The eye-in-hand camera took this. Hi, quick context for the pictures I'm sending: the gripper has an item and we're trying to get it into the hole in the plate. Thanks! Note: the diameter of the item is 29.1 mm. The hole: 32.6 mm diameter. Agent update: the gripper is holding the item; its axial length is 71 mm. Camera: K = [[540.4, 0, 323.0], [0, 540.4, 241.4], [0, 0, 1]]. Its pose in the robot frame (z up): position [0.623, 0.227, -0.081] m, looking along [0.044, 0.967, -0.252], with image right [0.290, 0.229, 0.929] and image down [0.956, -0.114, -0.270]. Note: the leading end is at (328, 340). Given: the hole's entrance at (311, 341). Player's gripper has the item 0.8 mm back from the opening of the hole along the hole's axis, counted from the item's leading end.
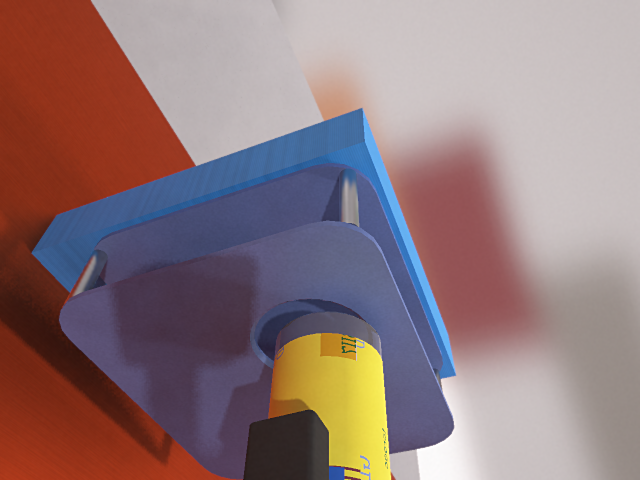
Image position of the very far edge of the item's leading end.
(327, 365)

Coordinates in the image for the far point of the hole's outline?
(310, 376)

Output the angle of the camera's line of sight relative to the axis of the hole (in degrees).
50°

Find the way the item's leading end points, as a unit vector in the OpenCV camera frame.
[0.02, -0.68, 0.73]

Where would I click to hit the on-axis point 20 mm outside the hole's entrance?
(308, 402)

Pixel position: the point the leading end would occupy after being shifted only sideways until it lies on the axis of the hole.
(311, 344)

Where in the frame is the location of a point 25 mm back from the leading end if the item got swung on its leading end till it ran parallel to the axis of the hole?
(326, 419)

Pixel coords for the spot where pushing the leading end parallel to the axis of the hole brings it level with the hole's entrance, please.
(328, 337)

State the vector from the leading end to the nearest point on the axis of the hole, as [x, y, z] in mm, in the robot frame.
[-0.1, 0.0, -5.2]

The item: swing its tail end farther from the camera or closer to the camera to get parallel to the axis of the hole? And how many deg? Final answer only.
closer, 3°

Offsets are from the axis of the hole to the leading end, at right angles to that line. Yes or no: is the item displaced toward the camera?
Yes

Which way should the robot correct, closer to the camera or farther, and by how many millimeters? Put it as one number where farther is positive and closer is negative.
+2.0 mm

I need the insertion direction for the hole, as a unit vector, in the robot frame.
[-0.57, 0.82, 0.00]

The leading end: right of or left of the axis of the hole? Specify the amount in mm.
right, 4.8 mm

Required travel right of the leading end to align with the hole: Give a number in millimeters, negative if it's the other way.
-4.8

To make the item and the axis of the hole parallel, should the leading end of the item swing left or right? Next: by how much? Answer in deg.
0°

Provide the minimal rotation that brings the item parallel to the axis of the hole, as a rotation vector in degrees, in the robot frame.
[-1, 0, -3]
